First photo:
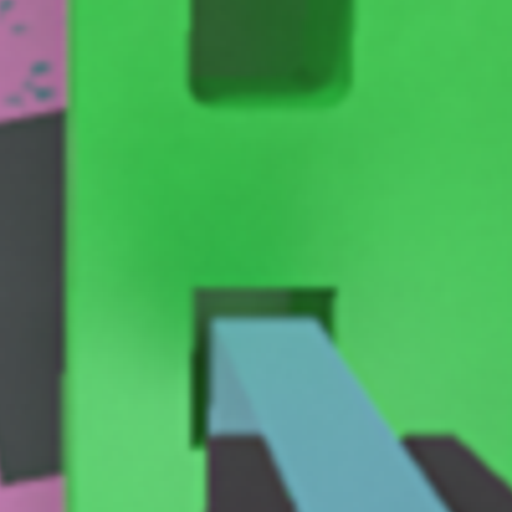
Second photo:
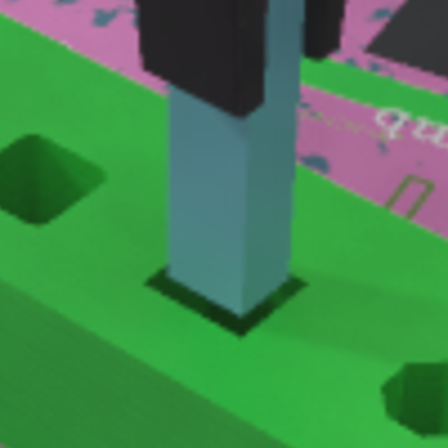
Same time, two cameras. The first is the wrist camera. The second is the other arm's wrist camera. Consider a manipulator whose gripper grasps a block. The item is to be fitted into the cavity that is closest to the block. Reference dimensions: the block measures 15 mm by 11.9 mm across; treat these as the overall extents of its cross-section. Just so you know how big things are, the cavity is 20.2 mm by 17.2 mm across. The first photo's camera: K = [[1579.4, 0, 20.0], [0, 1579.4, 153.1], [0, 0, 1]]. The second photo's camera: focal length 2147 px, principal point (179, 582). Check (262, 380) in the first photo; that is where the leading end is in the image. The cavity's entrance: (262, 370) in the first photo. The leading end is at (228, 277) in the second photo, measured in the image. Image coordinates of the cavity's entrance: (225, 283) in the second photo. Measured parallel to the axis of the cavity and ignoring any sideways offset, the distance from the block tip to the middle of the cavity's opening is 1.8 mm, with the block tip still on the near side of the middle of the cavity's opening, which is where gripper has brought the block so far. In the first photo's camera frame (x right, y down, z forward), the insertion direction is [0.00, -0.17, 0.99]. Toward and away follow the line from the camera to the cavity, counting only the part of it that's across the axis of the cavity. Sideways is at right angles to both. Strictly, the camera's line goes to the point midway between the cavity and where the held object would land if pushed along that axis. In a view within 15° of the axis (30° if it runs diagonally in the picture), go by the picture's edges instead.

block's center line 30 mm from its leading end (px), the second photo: (233, 120)
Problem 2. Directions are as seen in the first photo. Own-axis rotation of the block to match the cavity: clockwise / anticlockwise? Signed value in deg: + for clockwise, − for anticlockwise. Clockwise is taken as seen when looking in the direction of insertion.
0
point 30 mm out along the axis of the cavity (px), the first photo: (307, 461)
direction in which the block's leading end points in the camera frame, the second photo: [-0.01, 0.67, 0.75]
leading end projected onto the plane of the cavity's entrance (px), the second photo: (228, 286)
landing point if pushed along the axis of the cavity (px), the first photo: (259, 375)
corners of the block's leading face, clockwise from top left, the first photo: (213, 319), (314, 319), (310, 441), (210, 441)
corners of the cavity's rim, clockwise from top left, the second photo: (142, 283), (210, 230), (309, 283), (241, 338)
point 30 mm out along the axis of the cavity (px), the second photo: (230, 128)
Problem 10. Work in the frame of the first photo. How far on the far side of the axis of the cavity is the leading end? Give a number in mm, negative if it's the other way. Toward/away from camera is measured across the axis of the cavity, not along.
0.5
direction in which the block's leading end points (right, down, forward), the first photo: [0.00, -0.16, 0.99]
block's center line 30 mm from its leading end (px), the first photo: (307, 472)
